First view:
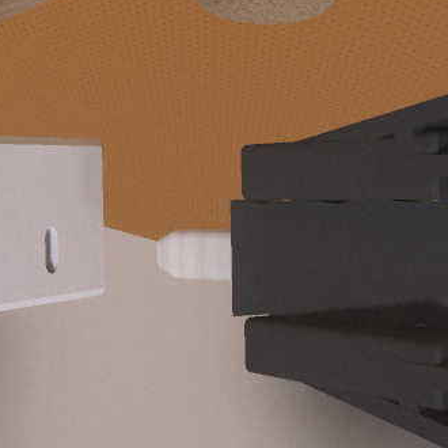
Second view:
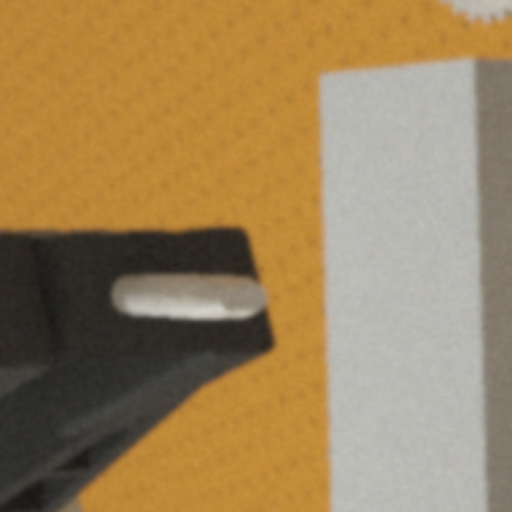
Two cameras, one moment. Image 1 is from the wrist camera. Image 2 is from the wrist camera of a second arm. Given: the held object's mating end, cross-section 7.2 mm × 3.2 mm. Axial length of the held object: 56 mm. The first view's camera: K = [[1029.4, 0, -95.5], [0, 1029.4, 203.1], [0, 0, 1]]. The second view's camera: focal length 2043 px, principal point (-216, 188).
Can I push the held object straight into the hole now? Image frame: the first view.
Yes. It's lined up and straight, so slide it straight in.
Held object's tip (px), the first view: (161, 253)
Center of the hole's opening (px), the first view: (51, 250)
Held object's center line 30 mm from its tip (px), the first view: (369, 259)
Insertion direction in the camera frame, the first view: [-0.72, 0.01, 0.69]
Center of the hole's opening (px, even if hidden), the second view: (412, 307)
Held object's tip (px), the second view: (243, 298)
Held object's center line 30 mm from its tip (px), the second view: (49, 288)
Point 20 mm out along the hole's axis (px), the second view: (243, 298)
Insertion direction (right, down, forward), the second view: [0.41, -0.02, -0.91]
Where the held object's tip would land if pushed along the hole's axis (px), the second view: (412, 307)
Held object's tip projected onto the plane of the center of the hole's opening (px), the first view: (51, 250)
